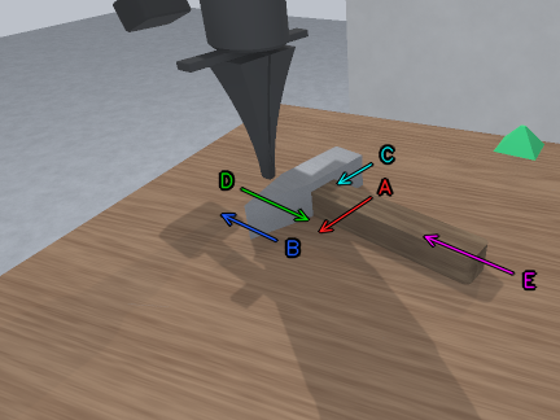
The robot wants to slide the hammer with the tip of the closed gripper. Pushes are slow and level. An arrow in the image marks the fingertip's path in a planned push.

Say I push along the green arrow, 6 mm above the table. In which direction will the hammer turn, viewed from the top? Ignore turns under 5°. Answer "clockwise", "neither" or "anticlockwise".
anticlockwise
